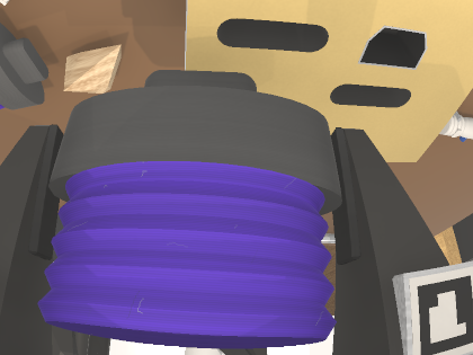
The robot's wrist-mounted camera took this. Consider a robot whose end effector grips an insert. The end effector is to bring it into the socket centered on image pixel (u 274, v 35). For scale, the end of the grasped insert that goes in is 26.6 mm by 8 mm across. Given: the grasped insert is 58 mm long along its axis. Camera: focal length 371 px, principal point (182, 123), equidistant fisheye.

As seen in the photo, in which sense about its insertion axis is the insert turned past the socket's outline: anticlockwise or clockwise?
anticlockwise
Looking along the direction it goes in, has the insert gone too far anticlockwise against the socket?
Yes
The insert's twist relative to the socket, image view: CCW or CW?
CCW
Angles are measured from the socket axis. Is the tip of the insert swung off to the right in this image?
Yes.
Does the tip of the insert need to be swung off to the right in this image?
No.
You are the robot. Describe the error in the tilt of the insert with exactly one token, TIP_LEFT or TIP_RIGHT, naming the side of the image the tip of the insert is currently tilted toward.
TIP_RIGHT
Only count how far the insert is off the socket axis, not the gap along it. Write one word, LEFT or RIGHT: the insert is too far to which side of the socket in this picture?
LEFT
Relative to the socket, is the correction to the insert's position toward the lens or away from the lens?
Toward the lens
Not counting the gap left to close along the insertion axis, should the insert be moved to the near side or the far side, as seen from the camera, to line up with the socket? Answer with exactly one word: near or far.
near
